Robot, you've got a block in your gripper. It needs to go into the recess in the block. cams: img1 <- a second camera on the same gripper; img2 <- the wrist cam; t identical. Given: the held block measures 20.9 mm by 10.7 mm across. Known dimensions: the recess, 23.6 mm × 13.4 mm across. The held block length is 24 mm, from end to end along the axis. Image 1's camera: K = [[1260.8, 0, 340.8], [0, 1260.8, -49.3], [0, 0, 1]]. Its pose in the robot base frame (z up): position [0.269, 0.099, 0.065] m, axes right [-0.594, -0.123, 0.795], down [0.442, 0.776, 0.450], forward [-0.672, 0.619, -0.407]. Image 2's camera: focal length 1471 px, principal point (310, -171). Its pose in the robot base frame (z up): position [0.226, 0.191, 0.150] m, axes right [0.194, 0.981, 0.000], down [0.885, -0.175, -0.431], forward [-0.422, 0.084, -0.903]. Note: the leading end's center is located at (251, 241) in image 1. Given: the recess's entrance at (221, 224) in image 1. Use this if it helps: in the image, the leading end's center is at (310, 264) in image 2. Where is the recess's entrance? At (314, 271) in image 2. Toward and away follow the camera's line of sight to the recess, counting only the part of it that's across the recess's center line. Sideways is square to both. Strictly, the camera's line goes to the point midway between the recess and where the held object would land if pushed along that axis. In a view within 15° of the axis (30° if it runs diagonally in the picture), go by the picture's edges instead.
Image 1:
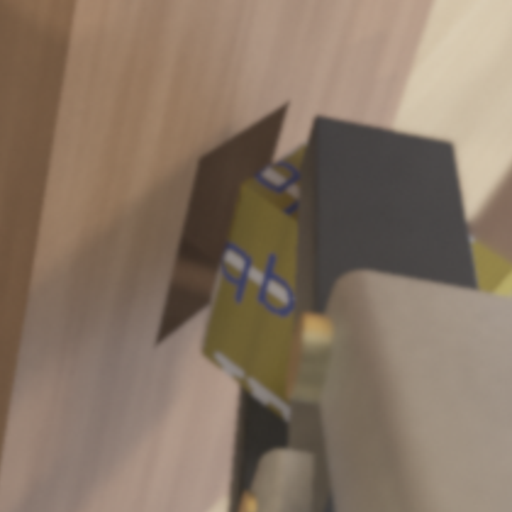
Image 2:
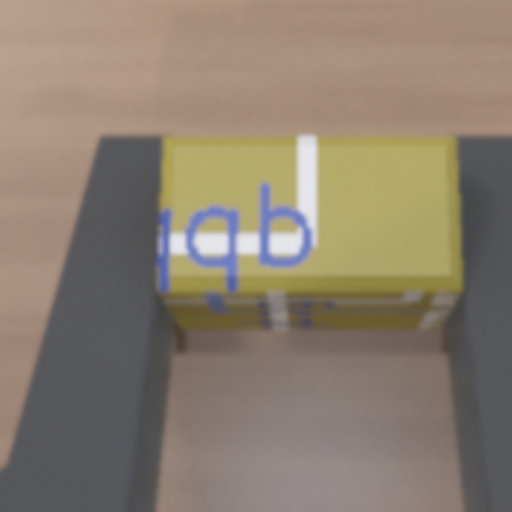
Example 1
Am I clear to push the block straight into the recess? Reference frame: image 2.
Yes. It's lined up and straight, so guide it straight in.
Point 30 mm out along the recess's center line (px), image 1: (487, 413)
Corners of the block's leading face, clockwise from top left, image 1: (241, 184), (301, 142), (259, 291), (201, 338)
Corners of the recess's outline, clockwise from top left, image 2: (180, 193), (448, 193), (455, 353), (174, 353)
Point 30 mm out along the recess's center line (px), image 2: (316, 201)
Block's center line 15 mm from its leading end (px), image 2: (310, 232)
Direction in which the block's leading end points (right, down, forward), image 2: [0.00, 0.43, 0.90]
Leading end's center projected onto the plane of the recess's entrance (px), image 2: (310, 271)
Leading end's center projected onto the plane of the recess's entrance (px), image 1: (222, 221)
